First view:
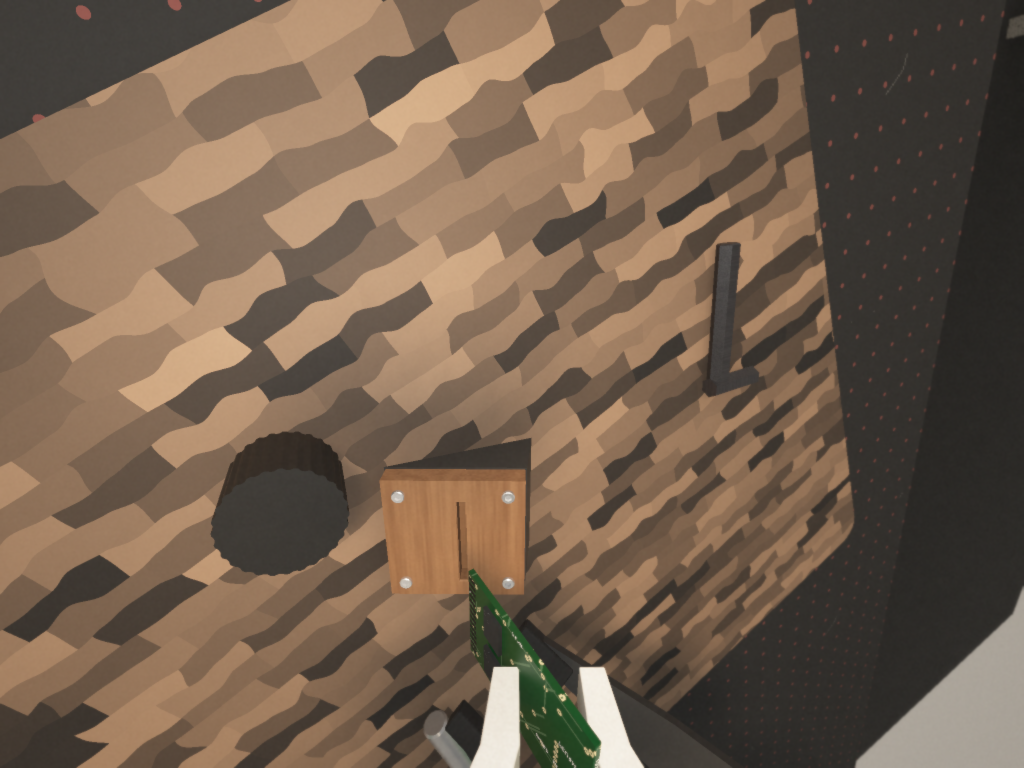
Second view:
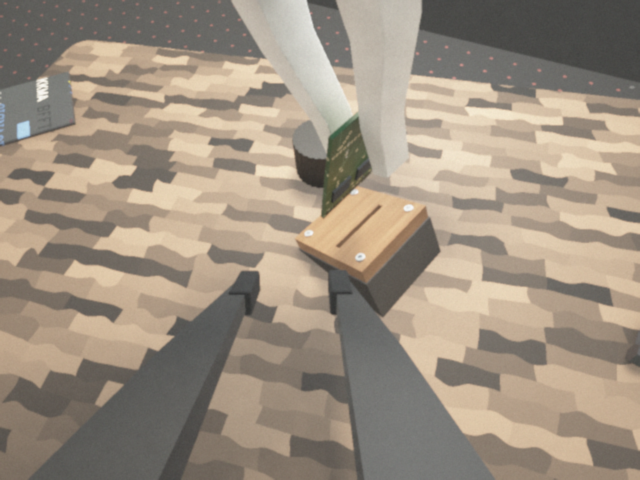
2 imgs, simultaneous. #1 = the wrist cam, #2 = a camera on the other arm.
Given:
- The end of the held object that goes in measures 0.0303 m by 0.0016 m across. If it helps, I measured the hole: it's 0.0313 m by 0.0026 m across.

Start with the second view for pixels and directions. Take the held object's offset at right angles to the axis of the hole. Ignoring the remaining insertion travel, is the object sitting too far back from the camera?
No.
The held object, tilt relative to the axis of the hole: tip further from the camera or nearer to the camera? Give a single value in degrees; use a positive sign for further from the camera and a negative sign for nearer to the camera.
30
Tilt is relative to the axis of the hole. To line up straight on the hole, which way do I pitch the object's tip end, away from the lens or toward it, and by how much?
Toward the lens, 30°
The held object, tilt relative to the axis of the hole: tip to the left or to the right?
left
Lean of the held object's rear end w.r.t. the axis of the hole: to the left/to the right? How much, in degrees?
16 deg right
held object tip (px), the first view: (471, 610)
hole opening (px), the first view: (462, 543)
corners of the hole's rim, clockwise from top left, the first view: (456, 502), (464, 502), (467, 580), (459, 580)
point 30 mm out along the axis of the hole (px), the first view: (449, 618)
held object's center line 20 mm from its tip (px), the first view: (509, 667)
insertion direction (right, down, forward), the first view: [0.00, -0.33, 0.94]
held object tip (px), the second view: (346, 194)
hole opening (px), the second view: (359, 225)
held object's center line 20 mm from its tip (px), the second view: (352, 167)
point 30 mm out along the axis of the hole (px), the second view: (339, 172)
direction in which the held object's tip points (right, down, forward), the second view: [-0.04, 0.39, 0.92]
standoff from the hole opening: 2.31 cm
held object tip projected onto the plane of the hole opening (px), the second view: (361, 234)
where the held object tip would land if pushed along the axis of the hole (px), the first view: (477, 553)
